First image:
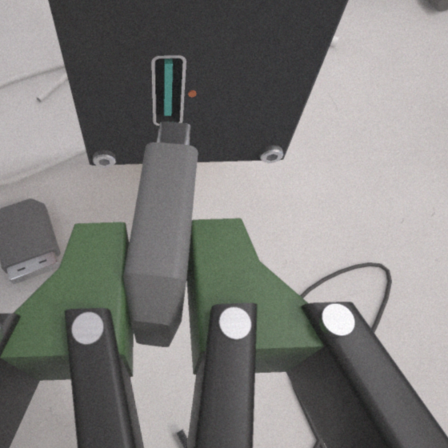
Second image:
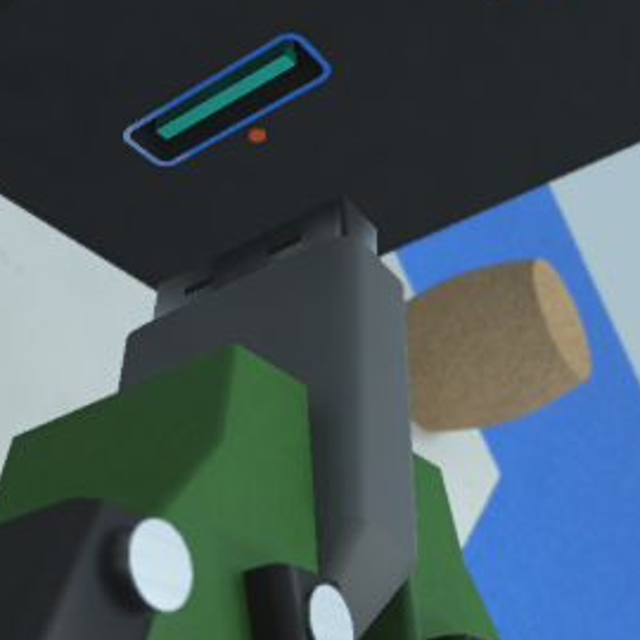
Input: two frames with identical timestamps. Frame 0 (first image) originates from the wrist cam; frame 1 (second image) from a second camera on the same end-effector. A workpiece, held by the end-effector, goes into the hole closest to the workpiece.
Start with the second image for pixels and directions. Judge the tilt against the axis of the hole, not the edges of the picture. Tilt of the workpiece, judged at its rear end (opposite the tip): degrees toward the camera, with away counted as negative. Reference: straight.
6.9°
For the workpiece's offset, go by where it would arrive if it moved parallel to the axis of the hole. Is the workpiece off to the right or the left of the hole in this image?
The right
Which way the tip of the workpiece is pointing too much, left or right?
It points too much to the right.
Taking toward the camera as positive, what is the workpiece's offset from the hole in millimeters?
2.1 mm
